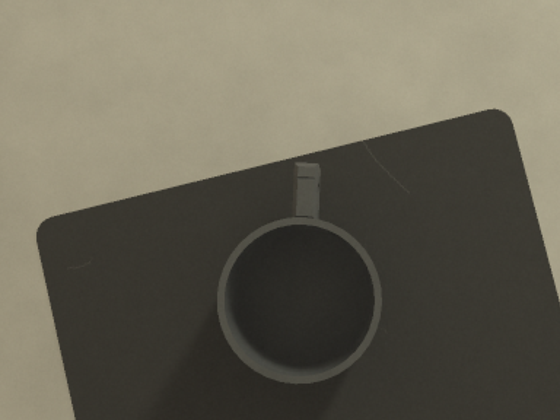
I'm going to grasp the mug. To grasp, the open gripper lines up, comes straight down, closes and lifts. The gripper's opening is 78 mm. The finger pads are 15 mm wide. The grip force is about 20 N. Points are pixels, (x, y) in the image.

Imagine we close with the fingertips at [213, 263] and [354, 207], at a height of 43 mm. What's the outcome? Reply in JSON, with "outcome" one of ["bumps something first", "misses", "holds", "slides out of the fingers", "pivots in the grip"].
{"outcome": "holds"}
